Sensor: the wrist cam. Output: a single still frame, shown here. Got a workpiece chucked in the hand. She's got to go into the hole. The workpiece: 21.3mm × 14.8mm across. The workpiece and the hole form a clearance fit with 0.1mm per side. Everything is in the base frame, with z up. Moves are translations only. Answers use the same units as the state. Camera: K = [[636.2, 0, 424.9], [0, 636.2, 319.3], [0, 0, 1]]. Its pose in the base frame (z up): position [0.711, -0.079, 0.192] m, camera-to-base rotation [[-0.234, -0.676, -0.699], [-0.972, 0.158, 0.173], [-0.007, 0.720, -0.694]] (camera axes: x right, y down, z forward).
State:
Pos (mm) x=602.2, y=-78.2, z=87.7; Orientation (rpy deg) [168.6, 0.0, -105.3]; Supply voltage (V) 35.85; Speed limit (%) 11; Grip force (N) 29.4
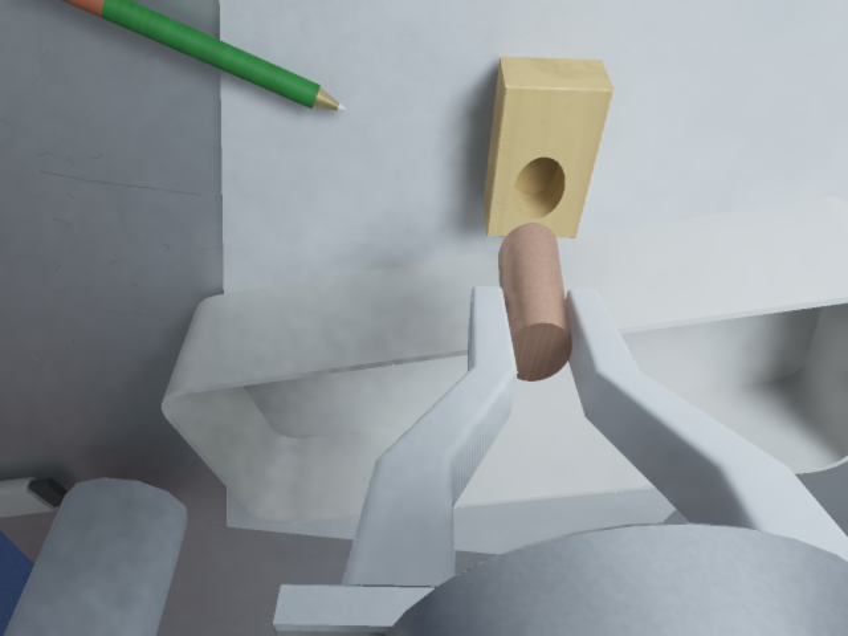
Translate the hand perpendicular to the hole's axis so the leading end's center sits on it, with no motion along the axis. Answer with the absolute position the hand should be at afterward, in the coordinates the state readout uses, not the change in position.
x=596.6, y=-84.5, z=87.7
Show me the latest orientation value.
[168.6, 0.0, -105.3]
